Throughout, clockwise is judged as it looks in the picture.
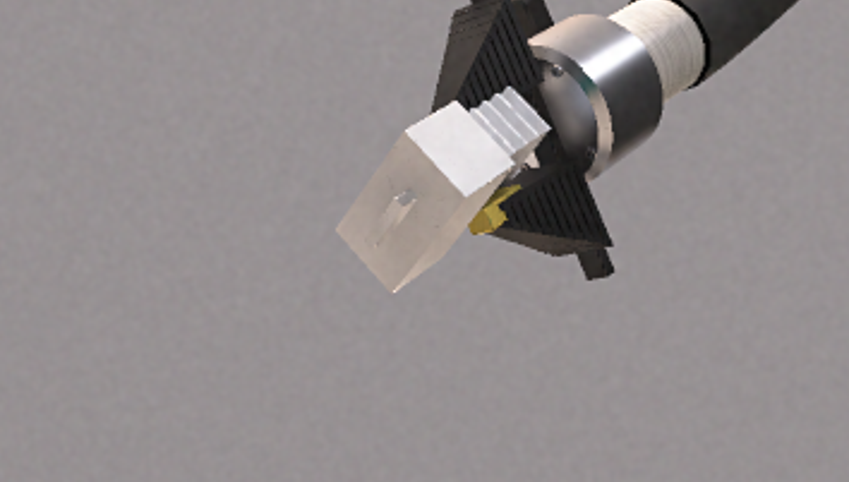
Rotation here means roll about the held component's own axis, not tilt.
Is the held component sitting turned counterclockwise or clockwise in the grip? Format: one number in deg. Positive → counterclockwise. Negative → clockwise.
28

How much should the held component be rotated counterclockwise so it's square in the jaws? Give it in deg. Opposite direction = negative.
-28
